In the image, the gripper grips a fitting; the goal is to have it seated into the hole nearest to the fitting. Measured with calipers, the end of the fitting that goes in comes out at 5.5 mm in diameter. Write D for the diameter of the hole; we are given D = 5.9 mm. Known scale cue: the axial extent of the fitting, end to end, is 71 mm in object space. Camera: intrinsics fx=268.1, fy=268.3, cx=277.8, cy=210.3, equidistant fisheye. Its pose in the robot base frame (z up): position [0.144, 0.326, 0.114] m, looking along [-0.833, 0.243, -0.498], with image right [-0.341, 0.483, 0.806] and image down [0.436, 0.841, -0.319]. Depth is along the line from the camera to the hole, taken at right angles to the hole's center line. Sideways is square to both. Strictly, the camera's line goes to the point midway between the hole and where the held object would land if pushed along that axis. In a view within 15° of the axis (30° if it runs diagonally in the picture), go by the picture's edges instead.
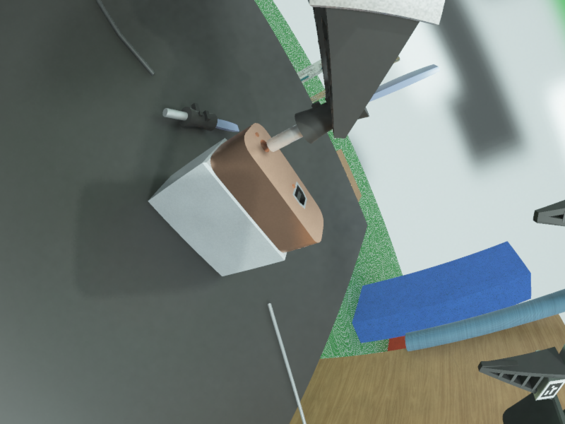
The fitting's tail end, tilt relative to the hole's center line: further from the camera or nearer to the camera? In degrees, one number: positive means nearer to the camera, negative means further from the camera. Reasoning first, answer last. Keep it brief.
If it were straight, the fitting would be seen about 65° from end-on
It's seen about 65° from end-on
Its tail end leans 65 - 65 = 0°
Answer: 0

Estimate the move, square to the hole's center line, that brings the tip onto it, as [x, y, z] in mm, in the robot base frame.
[0.7, -1.2, 0.0]

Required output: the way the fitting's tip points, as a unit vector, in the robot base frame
[0.00, 0.00, -1.00]

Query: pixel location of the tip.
[270, 146]

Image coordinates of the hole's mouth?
[264, 145]

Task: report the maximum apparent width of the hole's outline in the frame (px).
14 px

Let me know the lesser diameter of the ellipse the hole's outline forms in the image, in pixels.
6 px

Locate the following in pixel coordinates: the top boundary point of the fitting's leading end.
[267, 140]

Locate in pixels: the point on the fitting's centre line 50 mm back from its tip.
[384, 89]

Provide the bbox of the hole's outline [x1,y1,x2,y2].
[260, 139, 269, 152]

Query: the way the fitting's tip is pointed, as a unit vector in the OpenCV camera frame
[-0.81, 0.32, 0.50]

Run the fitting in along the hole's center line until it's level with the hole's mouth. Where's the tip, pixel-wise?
[266, 147]
